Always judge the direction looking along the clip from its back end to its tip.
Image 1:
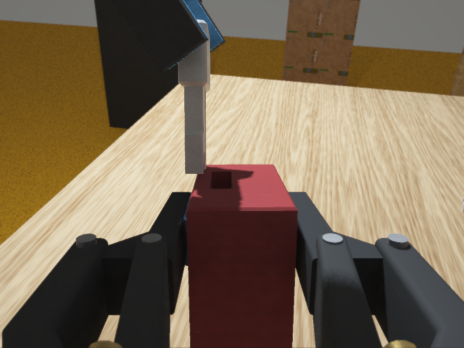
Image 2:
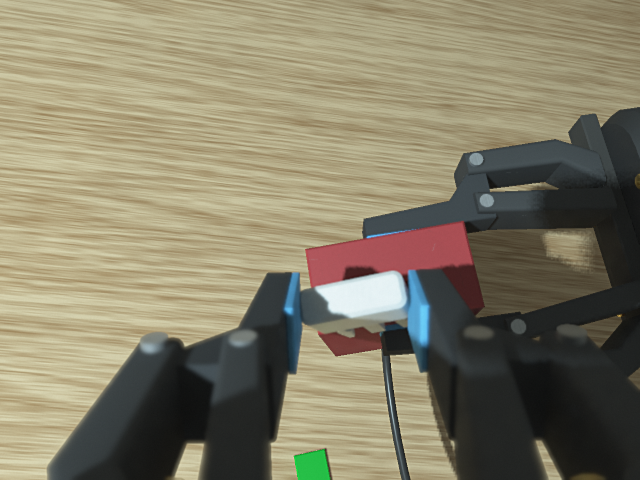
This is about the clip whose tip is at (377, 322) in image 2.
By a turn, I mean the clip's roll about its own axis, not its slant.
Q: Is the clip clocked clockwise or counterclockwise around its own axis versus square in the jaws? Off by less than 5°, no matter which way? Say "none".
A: counterclockwise
